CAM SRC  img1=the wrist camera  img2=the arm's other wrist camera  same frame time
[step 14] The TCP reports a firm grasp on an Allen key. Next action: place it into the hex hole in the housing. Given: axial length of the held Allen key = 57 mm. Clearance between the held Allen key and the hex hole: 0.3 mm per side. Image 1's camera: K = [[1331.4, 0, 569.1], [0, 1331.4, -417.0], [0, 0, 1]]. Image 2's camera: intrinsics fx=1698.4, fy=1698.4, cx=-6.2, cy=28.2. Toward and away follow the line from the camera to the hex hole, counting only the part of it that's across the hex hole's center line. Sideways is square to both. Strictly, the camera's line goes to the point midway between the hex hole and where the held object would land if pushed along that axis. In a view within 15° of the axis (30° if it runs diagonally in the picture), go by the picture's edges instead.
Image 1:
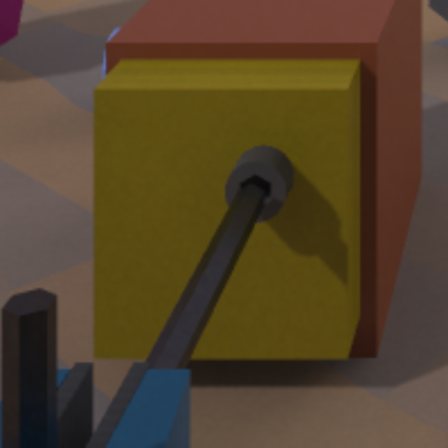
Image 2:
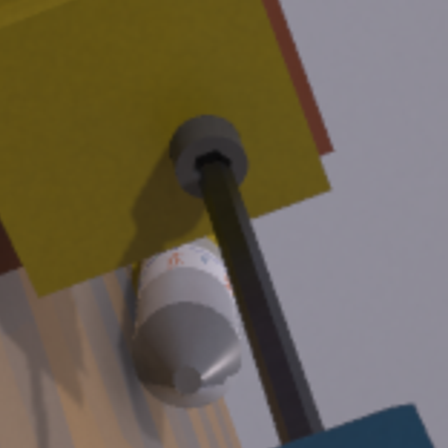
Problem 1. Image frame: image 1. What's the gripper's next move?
It's lined up and straight, so slide it straight in.
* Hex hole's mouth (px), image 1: (255, 192)
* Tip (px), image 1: (251, 197)
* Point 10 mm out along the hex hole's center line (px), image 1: (230, 240)
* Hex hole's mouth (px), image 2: (211, 168)
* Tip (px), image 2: (214, 175)
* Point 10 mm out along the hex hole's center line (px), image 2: (232, 230)
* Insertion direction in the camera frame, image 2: [-0.05, -0.42, 0.91]
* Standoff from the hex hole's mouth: 1.3 mm
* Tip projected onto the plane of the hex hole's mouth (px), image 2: (212, 167)
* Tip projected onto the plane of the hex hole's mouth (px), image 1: (254, 191)
